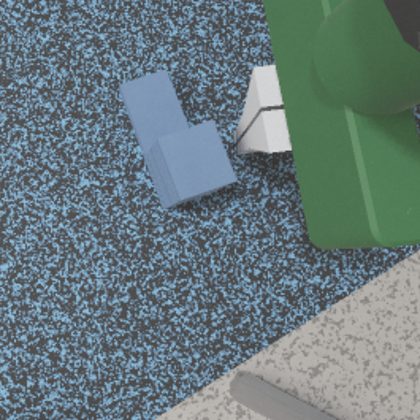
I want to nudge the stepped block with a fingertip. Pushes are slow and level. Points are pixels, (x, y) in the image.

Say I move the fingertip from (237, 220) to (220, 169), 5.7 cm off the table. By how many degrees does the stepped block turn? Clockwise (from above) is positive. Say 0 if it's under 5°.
-8
